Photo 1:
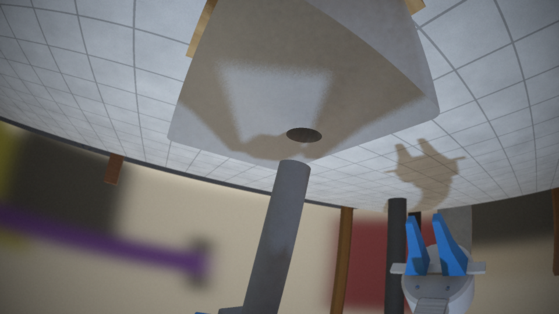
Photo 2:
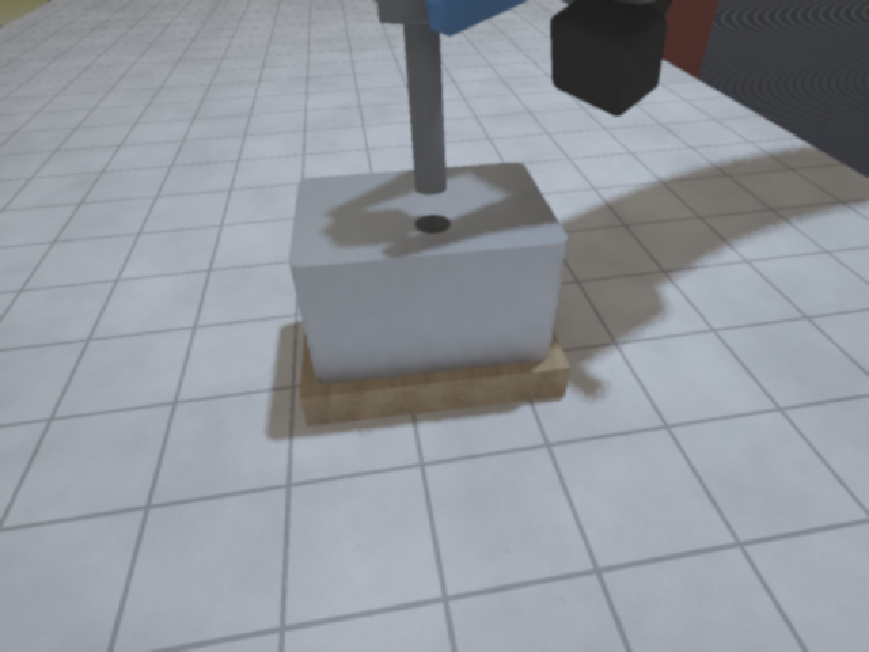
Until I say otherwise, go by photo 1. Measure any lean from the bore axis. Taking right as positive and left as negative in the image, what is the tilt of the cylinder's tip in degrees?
7°

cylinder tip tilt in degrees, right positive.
7

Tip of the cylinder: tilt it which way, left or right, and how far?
7° to the left

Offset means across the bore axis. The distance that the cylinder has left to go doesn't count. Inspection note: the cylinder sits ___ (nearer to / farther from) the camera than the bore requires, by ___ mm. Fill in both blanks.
Nearer to, 1 mm

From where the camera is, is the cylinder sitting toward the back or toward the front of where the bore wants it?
front

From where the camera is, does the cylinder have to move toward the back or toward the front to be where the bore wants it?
back

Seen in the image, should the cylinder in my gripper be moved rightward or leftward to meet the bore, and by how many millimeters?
Rightward, 2 mm

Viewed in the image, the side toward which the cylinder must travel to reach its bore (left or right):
Right

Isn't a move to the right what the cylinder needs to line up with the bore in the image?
Yes

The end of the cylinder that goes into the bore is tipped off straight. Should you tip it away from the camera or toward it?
toward
